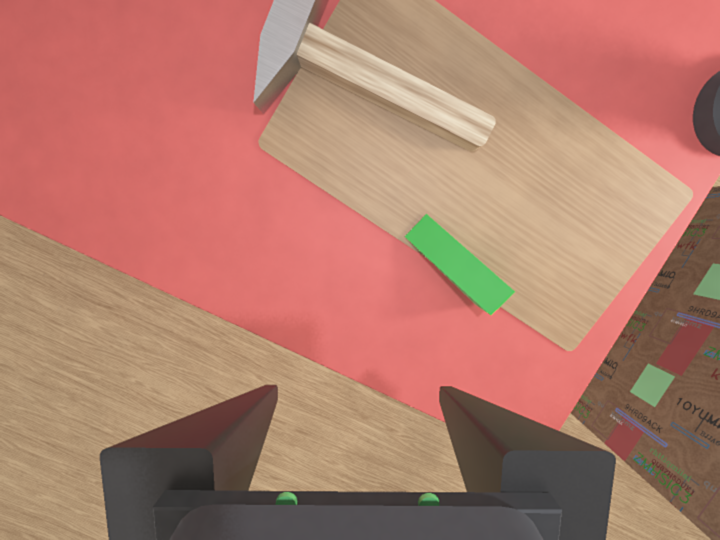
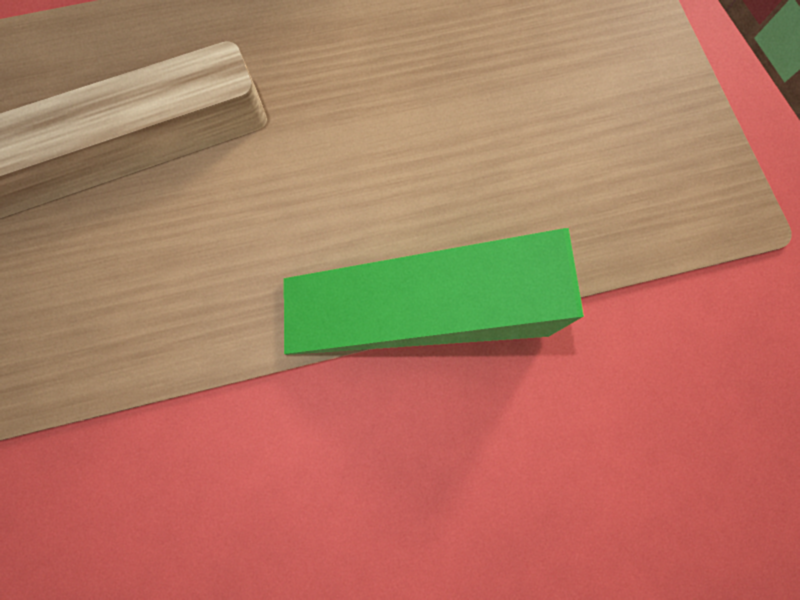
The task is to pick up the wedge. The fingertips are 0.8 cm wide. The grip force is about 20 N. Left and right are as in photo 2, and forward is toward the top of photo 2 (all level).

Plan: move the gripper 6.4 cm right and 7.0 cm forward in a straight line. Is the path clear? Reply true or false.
true
